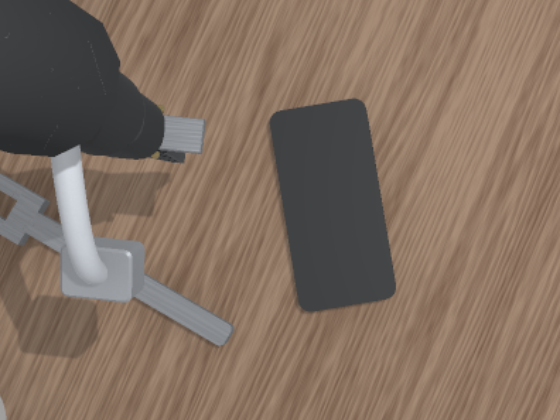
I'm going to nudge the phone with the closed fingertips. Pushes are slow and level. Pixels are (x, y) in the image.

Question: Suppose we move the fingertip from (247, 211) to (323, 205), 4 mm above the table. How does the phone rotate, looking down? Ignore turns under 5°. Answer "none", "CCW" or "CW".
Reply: none

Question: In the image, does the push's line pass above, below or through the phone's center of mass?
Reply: Through it

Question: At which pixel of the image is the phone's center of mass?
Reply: (333, 205)

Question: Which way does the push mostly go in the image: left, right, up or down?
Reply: right
